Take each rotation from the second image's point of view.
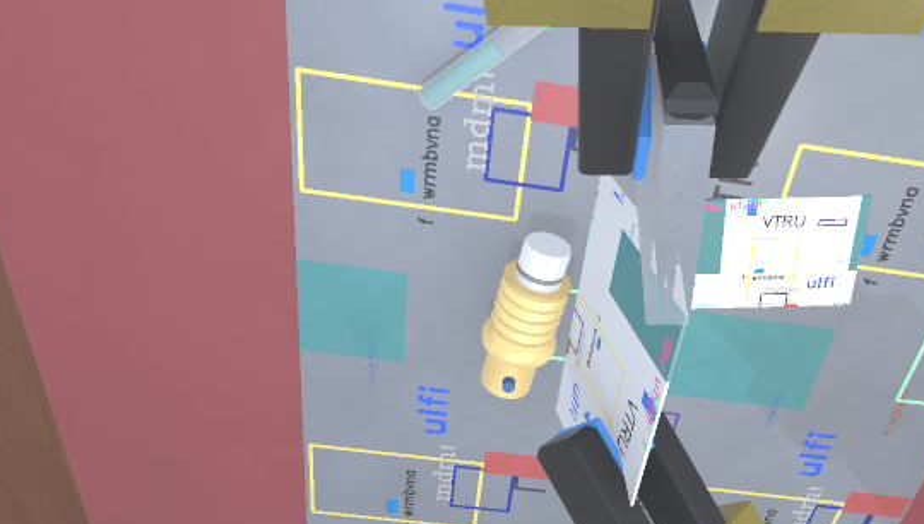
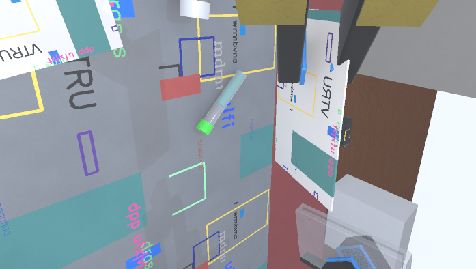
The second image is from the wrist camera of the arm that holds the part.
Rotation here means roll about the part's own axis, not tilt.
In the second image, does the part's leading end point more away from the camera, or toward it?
Away
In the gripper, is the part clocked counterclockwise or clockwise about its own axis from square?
Counterclockwise
